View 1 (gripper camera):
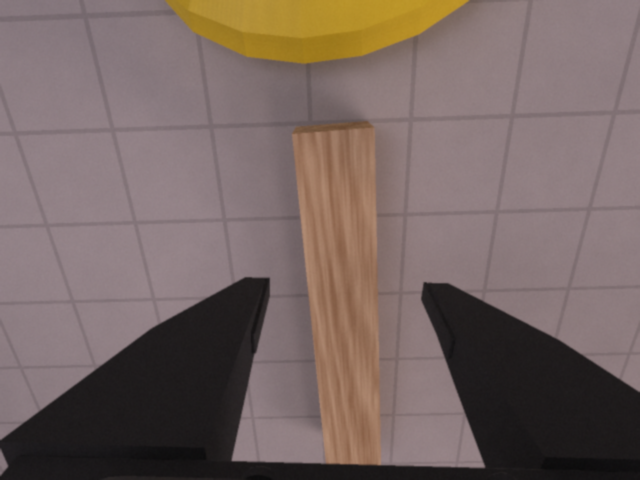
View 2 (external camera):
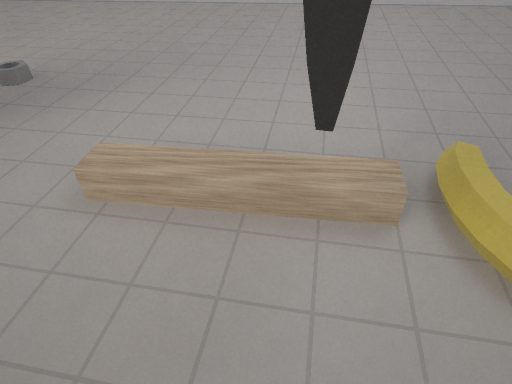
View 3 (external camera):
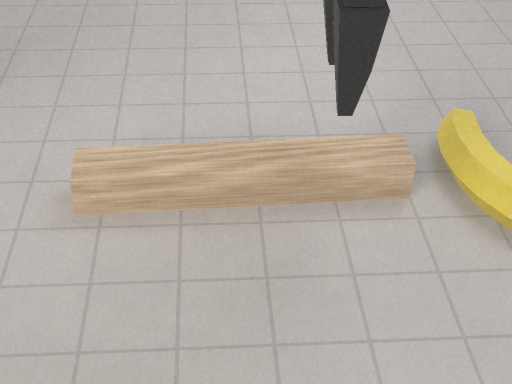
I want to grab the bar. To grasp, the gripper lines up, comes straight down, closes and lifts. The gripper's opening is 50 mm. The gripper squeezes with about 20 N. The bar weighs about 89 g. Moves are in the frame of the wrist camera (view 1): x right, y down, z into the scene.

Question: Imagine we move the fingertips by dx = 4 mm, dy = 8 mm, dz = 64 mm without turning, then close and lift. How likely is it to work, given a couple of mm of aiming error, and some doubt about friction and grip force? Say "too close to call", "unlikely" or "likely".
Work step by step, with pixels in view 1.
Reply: Open fingertips: (295, 287) and (395, 290)
Their height above the table: 11 mm
Way in: clear.
The fingers overlap it by 13 mm from their tips.
Width at the pads: 32 mm
Once gripped, the pads press on it about 5° from head-on.
Weight: about 89 g
Center of mass: (344, 319), 18 mm horizontally from the middle of where it's gripped
The pads can hold that.
Answer: likely
